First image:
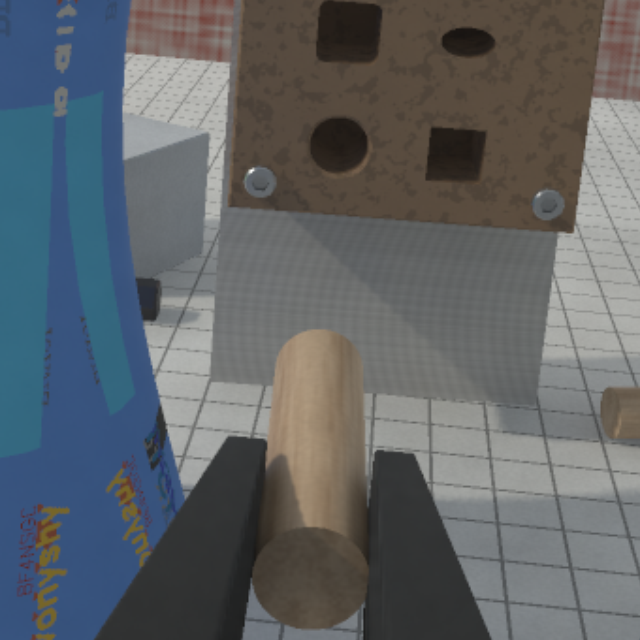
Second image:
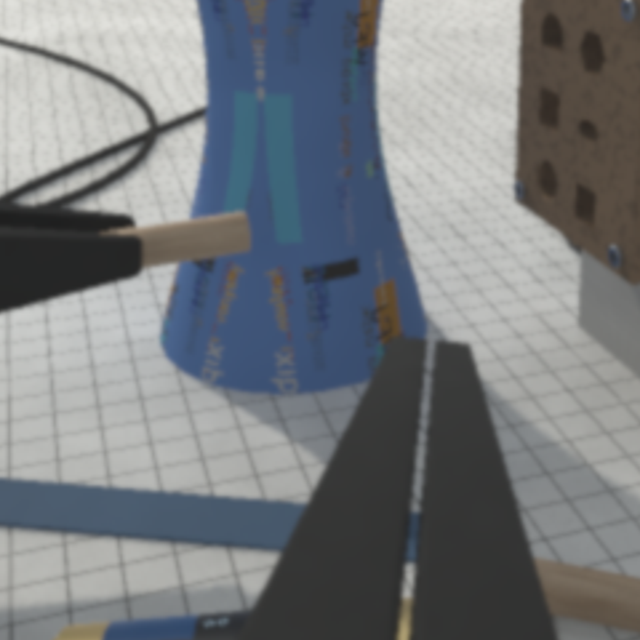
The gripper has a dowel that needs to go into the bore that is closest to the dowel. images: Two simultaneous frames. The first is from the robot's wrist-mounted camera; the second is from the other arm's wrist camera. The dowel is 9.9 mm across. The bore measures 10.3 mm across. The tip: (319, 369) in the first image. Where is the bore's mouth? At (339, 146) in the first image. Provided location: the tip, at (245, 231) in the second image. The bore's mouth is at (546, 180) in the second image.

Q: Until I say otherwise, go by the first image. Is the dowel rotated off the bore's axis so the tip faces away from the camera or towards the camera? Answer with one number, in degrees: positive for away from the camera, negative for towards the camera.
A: -0.7
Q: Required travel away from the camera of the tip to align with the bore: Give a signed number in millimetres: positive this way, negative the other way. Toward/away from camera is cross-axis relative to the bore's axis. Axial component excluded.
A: -2.9
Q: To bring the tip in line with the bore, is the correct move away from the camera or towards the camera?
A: towards
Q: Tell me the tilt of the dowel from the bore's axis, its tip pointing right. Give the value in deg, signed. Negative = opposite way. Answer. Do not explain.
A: 0.6
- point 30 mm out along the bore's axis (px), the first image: (340, 200)
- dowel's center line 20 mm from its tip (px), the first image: (315, 460)
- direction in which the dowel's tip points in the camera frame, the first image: [0.00, -0.26, 0.97]
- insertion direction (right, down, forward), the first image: [-0.01, -0.24, 0.97]
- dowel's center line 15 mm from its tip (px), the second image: (184, 241)
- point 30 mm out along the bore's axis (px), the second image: (445, 194)
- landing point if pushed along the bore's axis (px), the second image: (541, 187)
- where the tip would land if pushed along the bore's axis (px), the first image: (322, 163)
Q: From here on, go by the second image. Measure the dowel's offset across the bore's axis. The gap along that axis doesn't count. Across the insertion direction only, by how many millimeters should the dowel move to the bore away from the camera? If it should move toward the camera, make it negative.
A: -3.6 mm
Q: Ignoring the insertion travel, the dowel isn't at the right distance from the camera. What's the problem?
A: It's too far from the camera.
